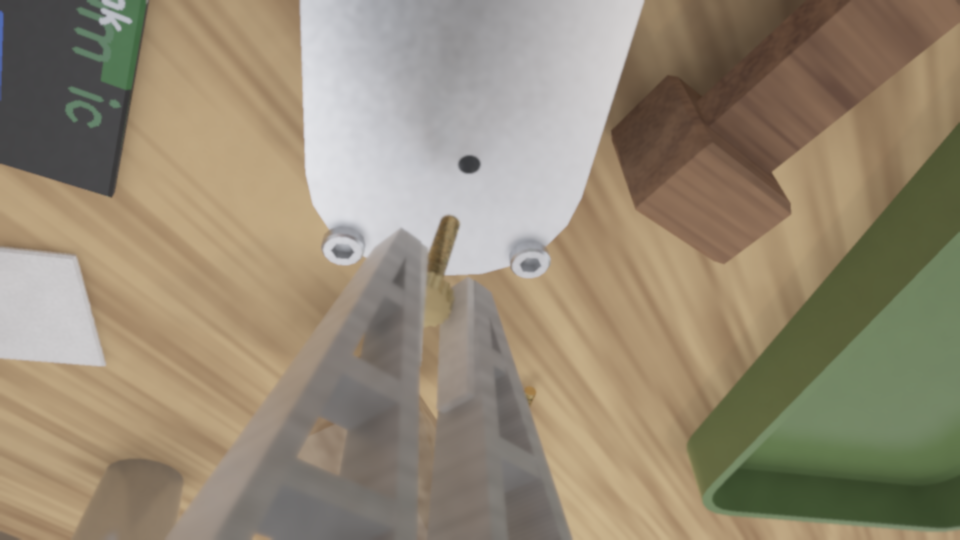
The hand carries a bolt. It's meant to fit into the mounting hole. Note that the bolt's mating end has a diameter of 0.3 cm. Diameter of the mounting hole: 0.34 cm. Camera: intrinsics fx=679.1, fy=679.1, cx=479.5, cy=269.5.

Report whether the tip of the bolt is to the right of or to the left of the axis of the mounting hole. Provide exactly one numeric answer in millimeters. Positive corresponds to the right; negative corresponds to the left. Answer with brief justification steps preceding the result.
Tip at (450, 222), mounting hole at (469, 164)
Gap along the axis ≈ 7.6 mm
Pushed straight in, it lands at (449, 189)
Its miss has a component of 21.2 px to the left
Scale that way ≈ 6.86 px/mm
Offset = 21.2 / 6.86 = 3.1 mm
Answer: -3.1
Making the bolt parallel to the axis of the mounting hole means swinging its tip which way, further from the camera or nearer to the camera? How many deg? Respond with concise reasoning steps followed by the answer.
Tip at (450, 222)
10 mm back along its center line: (434, 268)
If it were straight, that would be at (452, 272)
The difference has a component of 3.4 px nearer to the camera
At about 5.57 px/mm, that's 3.4 / 5.57 = 0.6 mm
Its rear end leans asin(0.6 / 10) = 3° that way, so its tip points further from the camera
Answer: nearer, 3°
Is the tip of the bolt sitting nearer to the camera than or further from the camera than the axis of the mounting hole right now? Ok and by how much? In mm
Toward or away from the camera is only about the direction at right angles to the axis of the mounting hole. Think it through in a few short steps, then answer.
Tip at (450, 222), mounting hole at (469, 164)
Gap along the axis ≈ 7.6 mm
Pushed straight in, it lands at (449, 189)
Its miss has a component of 23.8 px further from the camera
Scale that way ≈ 5.58 px/mm
Offset = 23.8 / 5.58 = 4.3 mm
Answer: further, 4.3 mm
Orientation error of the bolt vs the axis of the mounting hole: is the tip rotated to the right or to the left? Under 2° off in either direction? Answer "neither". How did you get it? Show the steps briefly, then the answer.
Tip at (450, 222)
10 mm back along its center line: (434, 268)
If it were straight, that would be at (452, 272)
The difference has a component of 17.1 px to the left
At about 7.75 px/mm, that's 17.1 / 7.75 = 2.2 mm
Its rear end leans asin(2.2 / 10) = 13° that way, so its tip points to the right
Answer: right
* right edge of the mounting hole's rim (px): (480, 164)
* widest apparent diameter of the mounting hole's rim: 23 px
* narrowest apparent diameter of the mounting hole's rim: 19 px
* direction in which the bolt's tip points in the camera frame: [0.17, -0.64, 0.75]
